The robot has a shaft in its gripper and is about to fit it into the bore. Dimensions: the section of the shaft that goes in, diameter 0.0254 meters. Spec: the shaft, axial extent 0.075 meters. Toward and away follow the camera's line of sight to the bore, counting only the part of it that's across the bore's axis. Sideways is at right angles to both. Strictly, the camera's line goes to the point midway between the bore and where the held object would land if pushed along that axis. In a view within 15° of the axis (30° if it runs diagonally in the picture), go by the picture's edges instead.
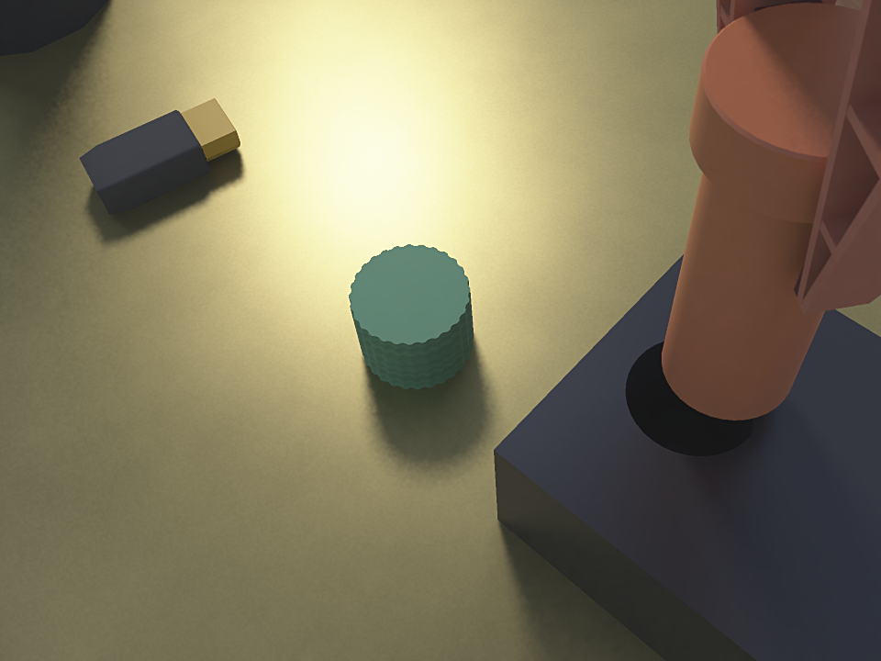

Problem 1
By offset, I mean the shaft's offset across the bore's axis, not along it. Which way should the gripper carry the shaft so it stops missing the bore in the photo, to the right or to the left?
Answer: It should carry it to the left.

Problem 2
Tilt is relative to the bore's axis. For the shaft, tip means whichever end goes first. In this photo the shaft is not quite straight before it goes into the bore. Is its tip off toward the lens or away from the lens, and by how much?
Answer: Toward the lens, 2°

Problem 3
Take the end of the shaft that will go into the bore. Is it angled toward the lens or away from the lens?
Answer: Toward the lens

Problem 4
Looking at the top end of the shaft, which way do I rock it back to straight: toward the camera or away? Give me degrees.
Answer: Toward the camera, 2°

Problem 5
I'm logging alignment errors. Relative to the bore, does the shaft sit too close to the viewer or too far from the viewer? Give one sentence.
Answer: It sits too far from the viewer.

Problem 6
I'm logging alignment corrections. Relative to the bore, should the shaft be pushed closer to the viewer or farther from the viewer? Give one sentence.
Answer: It should be pushed closer to the viewer.

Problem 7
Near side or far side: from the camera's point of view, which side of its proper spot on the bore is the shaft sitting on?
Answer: Far side
